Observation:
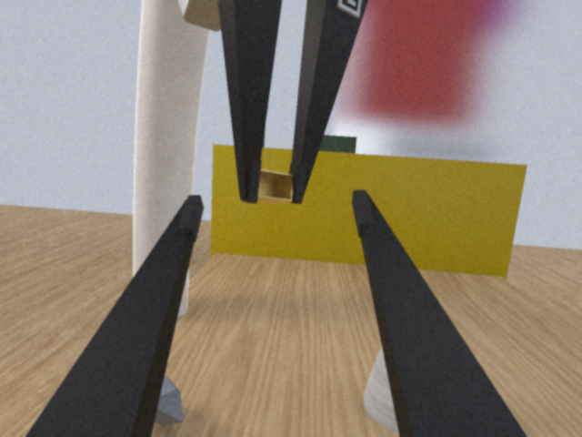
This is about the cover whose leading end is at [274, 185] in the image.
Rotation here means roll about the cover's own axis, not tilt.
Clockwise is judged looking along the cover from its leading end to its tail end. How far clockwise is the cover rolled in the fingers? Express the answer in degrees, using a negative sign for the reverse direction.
6
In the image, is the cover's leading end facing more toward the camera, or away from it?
Toward
